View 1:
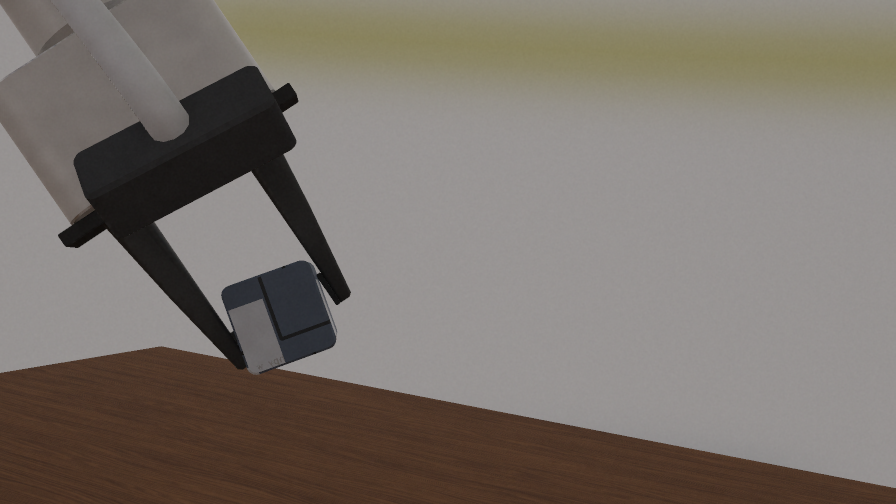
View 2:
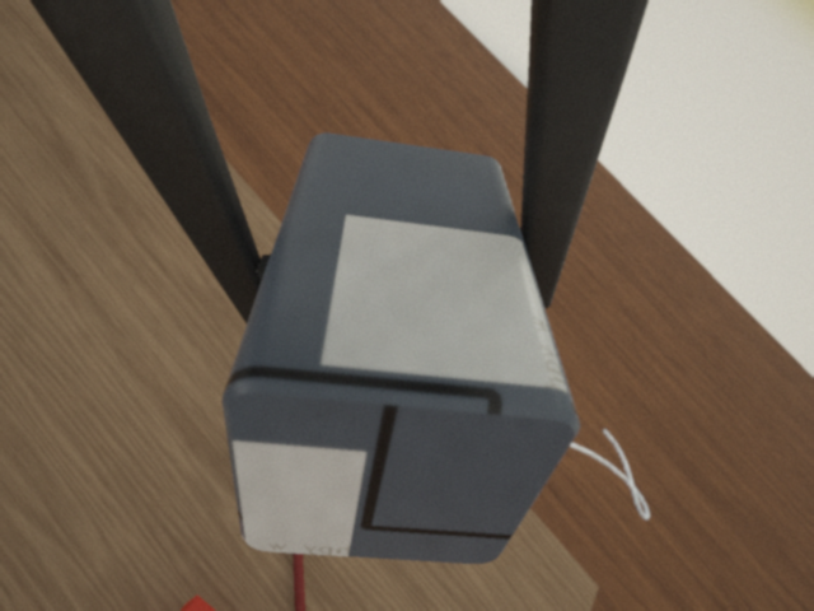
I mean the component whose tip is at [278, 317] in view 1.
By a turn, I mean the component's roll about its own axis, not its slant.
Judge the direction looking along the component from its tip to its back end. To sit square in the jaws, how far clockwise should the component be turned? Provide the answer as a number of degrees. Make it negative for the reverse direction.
-14.5

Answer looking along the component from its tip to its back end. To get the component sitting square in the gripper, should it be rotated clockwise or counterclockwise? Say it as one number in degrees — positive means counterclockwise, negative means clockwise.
14.5

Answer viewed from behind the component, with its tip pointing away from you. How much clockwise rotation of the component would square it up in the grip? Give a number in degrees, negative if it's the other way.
14.5

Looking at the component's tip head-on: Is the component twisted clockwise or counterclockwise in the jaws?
Clockwise
